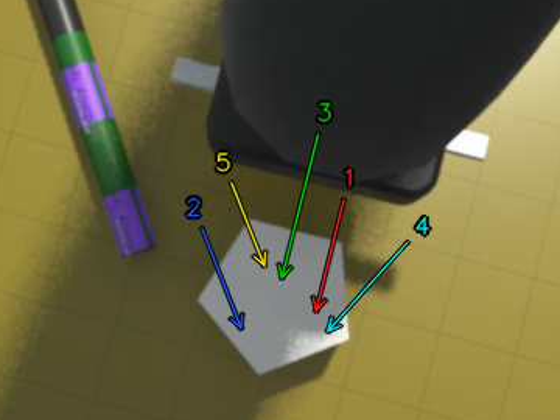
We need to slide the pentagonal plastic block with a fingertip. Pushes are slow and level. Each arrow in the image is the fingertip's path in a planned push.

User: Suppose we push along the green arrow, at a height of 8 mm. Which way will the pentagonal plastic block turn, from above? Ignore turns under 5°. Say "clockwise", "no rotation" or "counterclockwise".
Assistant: no rotation
